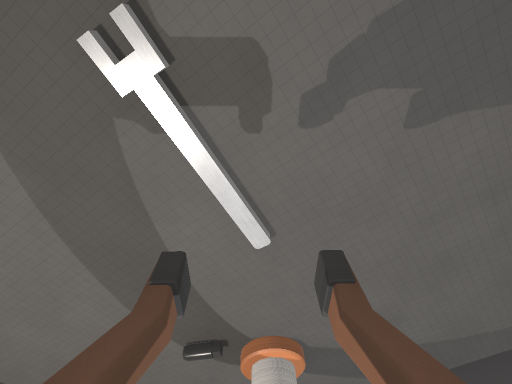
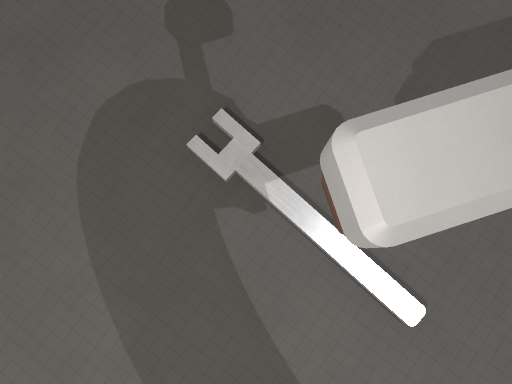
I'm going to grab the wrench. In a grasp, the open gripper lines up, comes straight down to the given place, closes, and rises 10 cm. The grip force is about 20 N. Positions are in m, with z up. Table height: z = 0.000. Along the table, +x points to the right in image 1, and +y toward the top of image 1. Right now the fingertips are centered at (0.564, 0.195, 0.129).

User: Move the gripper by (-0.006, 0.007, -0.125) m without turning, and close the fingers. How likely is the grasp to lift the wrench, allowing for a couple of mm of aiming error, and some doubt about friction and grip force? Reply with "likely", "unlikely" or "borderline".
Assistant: unlikely
